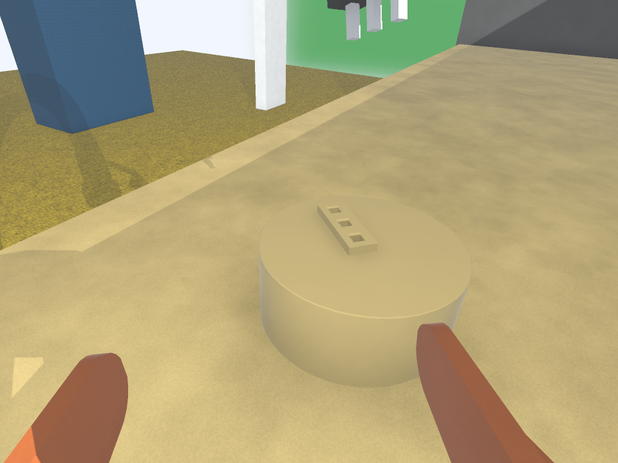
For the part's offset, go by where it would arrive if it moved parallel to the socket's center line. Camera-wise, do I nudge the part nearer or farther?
nearer

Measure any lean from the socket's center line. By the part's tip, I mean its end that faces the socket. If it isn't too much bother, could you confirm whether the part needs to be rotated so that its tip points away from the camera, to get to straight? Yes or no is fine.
Yes

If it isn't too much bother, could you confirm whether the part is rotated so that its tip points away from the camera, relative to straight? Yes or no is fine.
No

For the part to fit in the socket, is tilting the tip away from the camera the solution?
Yes

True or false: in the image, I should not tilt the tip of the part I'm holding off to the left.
False

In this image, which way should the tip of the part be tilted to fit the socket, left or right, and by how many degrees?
Left, 9 degrees

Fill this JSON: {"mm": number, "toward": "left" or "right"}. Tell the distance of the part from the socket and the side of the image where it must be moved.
{"mm": 2, "toward": "left"}

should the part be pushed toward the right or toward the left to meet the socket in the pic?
toward the left

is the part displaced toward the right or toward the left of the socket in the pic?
toward the right
